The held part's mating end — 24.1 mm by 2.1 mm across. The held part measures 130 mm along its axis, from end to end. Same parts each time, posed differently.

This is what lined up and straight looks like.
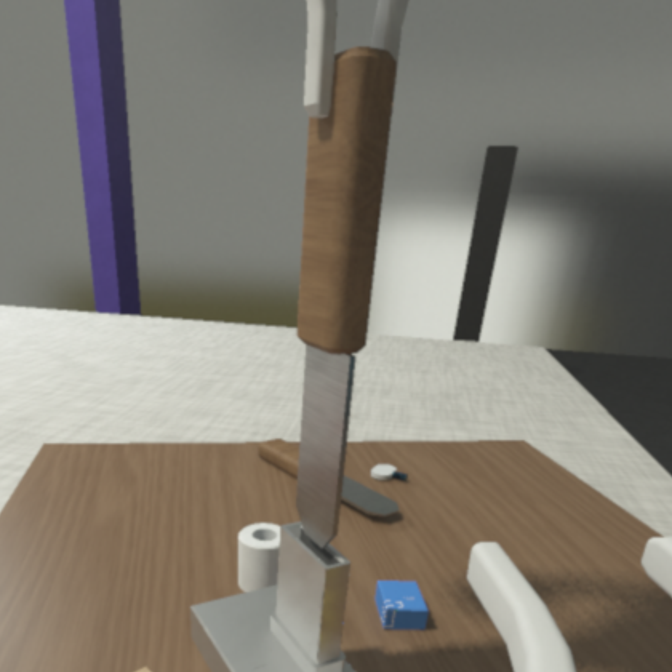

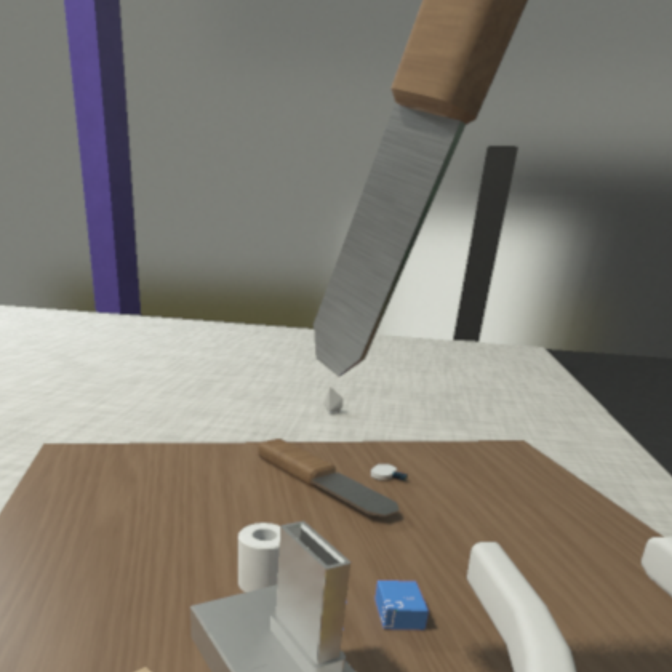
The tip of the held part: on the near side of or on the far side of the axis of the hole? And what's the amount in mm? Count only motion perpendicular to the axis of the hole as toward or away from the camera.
0.0 mm

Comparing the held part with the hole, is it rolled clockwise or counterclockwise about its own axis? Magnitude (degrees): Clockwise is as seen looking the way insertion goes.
counterclockwise, 4.5°

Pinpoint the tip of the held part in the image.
x=327, y=367

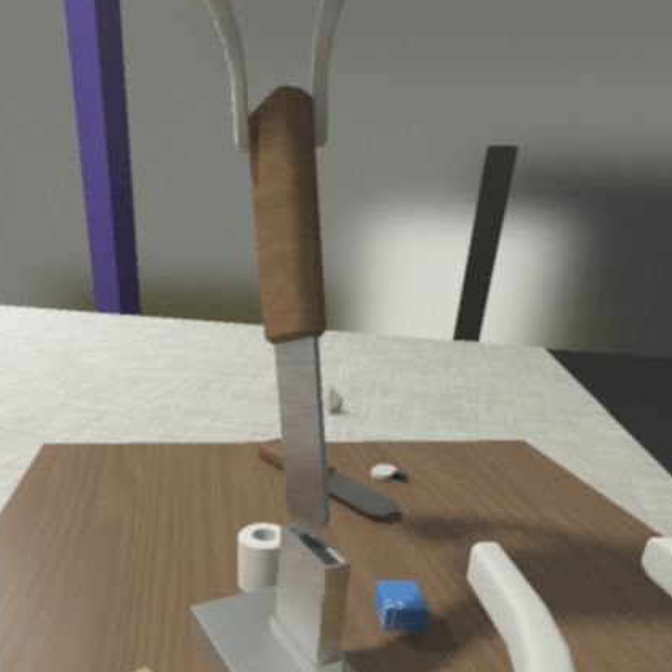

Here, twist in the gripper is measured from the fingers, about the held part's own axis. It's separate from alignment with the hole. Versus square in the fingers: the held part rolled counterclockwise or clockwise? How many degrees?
counterclockwise, 28.6°

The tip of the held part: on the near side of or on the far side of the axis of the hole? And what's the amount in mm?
far side, 2.6 mm

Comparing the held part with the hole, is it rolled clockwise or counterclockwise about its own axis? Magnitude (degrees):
counterclockwise, 2.7°

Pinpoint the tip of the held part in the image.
x=309, y=534

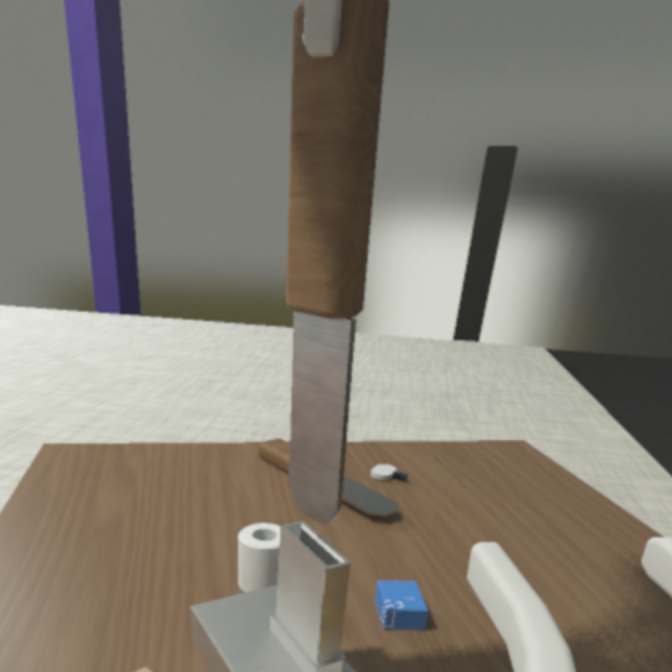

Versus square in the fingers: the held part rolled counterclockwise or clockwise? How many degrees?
clockwise, 31.8°

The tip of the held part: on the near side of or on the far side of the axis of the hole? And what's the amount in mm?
near side, 2.4 mm

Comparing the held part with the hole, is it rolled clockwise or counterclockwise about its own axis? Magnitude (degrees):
counterclockwise, 9.6°

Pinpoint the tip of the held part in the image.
x=312, y=517

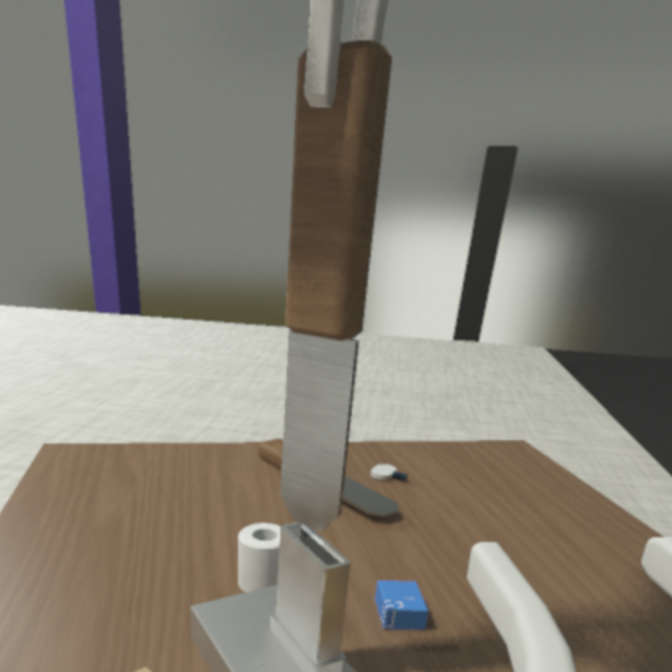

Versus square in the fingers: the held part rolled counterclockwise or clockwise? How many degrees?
0.0°

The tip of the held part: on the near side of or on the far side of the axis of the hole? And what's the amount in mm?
far side, 5.8 mm

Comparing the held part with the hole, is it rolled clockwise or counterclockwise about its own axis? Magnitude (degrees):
counterclockwise, 24.2°

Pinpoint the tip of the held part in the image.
x=308, y=525

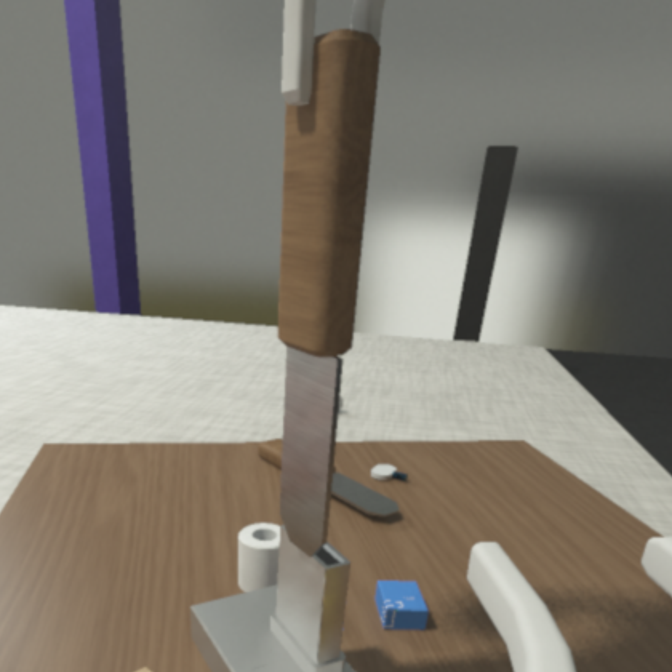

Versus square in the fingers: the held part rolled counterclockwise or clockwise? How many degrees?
0.0°

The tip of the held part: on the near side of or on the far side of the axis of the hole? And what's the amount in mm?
near side, 8.2 mm

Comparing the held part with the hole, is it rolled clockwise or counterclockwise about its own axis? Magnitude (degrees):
counterclockwise, 5.0°

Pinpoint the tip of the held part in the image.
x=300, y=548

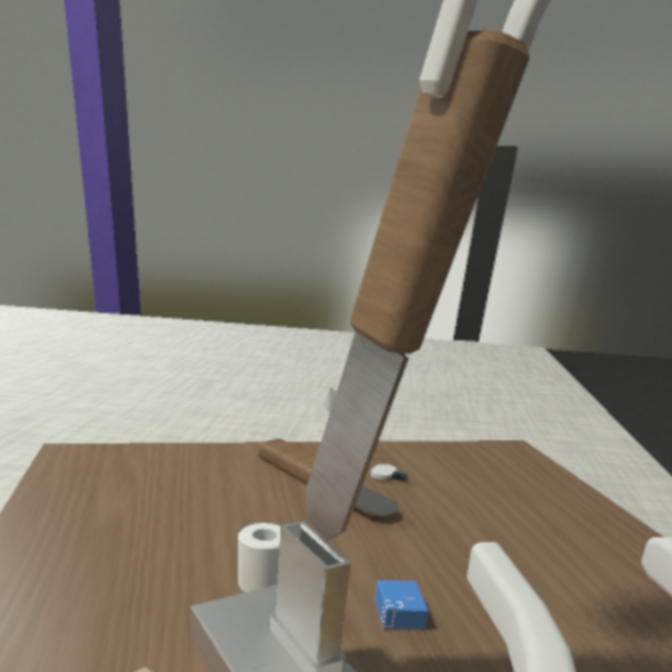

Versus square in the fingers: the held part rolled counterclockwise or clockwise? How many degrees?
0.0°

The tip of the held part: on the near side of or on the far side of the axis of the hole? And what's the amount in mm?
near side, 2.1 mm

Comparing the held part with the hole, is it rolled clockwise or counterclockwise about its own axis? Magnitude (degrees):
clockwise, 1.2°

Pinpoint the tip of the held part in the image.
x=317, y=530

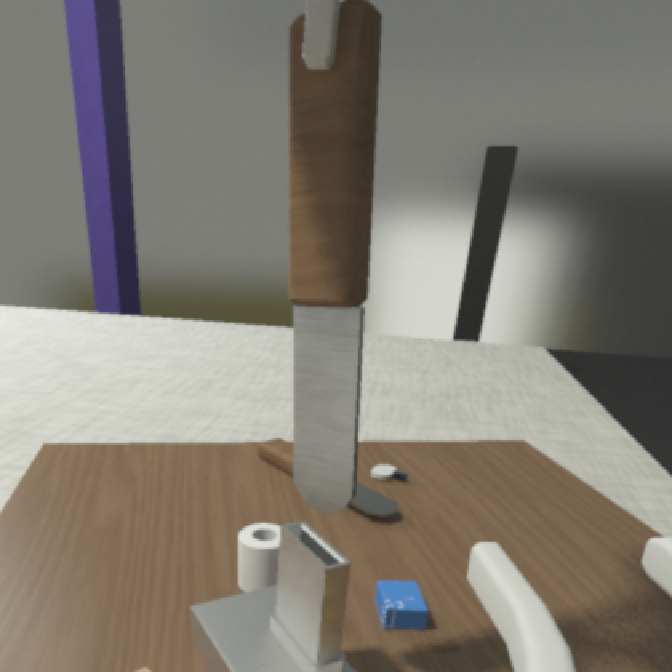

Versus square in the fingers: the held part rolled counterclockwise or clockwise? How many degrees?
clockwise, 16.3°

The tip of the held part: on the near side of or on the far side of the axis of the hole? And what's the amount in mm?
far side, 1.5 mm

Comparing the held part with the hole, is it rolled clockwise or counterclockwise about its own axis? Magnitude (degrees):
counterclockwise, 21.5°

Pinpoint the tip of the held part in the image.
x=322, y=510
